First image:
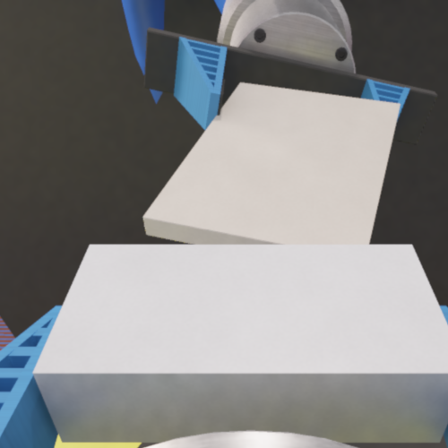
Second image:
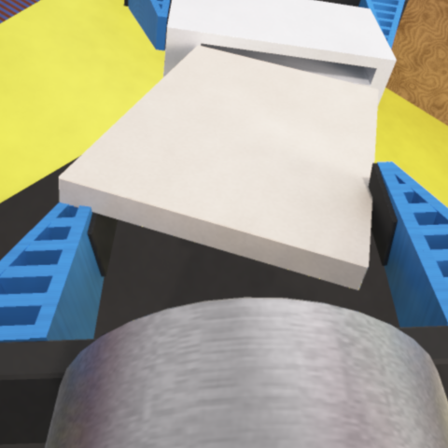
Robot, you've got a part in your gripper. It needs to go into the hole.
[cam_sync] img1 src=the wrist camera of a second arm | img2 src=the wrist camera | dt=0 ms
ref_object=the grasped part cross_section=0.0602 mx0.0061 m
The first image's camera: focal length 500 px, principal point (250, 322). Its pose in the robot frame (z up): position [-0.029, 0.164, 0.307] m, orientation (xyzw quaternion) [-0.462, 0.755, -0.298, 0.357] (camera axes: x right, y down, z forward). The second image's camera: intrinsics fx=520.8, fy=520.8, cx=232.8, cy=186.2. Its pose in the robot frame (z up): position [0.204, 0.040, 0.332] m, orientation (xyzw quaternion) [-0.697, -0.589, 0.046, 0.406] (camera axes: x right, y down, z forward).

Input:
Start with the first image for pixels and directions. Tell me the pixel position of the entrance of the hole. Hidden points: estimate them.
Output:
(239, 269)

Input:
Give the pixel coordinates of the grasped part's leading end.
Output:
(249, 247)

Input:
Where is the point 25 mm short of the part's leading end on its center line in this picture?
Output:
(273, 194)

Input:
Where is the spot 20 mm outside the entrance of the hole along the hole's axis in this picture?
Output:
(240, 228)

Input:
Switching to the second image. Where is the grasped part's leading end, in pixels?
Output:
(284, 75)

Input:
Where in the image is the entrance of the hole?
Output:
(288, 64)

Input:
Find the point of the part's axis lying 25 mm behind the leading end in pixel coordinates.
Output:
(269, 104)

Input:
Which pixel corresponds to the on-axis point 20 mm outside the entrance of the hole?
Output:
(294, 96)

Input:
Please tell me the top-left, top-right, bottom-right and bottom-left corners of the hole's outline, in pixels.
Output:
(200, 43), (377, 68), (370, 85), (198, 61)

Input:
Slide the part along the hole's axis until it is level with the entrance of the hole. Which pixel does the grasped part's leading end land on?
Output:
(281, 61)

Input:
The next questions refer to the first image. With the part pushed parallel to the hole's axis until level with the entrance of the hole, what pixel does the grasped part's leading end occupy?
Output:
(249, 266)

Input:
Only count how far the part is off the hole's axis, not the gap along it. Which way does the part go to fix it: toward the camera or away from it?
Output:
Away from the camera, 0.9 mm.

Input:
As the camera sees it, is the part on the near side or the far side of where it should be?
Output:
the near side

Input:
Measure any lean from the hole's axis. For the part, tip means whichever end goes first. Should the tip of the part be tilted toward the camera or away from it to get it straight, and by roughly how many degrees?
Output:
Toward the camera, 8°

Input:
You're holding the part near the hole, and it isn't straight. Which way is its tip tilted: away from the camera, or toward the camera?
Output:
away

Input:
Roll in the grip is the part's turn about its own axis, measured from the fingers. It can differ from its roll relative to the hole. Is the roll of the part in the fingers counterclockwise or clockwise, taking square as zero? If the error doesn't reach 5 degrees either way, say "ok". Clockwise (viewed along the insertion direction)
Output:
Clockwise

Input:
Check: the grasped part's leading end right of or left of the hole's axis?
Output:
Right

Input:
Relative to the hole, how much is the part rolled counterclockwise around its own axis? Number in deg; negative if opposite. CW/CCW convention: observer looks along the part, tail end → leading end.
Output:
1

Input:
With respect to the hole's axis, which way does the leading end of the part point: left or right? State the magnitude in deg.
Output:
17 degrees left

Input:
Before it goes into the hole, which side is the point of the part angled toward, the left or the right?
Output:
It's angled toward the left.
